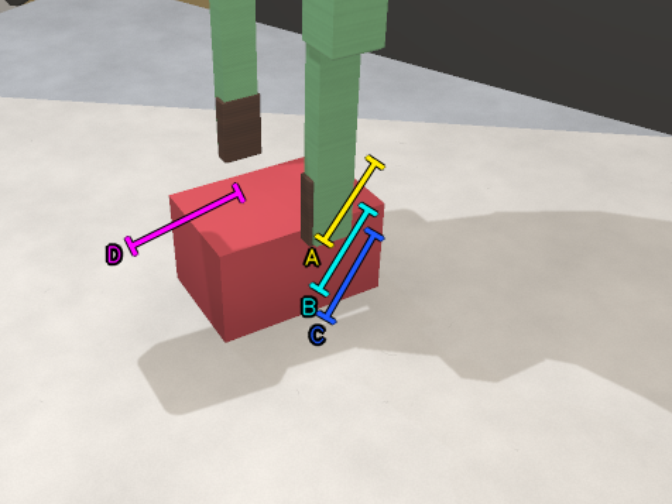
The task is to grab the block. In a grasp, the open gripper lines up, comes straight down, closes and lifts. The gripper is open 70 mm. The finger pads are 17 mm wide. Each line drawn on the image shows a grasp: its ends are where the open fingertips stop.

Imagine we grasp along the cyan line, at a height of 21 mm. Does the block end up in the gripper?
No
